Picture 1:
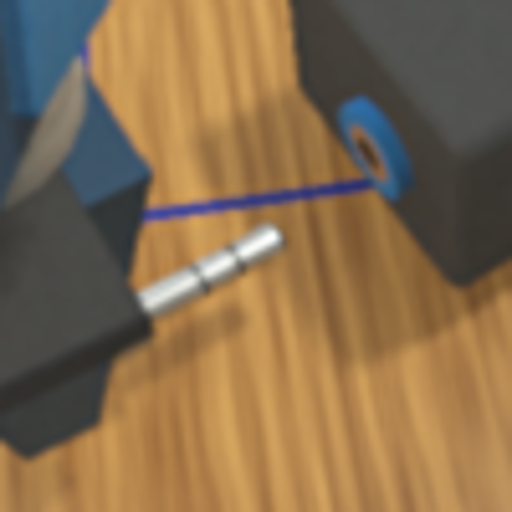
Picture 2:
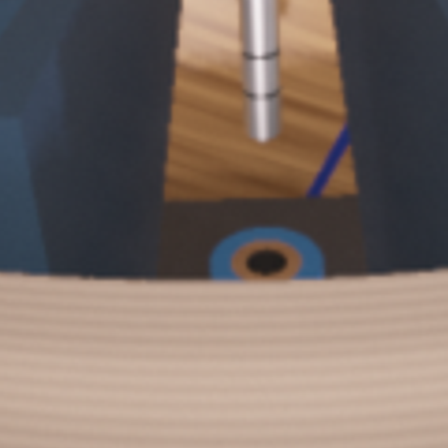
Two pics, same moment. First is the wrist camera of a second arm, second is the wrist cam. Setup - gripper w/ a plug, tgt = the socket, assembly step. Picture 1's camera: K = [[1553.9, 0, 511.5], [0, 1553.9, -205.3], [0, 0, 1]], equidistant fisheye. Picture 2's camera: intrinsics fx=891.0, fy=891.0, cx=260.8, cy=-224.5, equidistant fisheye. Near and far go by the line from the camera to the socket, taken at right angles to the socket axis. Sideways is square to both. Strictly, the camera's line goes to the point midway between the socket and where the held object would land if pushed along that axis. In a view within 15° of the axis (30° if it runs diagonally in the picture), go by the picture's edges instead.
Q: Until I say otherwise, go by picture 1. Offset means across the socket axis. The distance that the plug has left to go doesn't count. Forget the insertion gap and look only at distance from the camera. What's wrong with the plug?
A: Too far from the camera.

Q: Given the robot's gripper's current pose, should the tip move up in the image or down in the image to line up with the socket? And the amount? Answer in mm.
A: 5.3 mm up

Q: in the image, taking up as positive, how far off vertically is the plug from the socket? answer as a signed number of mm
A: -5.3 mm

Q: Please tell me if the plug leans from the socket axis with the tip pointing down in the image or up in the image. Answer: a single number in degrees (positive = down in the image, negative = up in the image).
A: 0
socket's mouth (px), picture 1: (368, 153)
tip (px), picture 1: (280, 236)
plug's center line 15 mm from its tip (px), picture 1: (209, 275)
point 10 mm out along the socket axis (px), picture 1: (321, 179)
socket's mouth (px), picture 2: (266, 262)
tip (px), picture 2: (263, 132)
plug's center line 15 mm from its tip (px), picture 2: (260, 58)
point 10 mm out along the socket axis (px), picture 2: (265, 218)
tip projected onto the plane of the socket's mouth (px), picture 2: (265, 220)
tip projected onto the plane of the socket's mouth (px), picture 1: (370, 185)
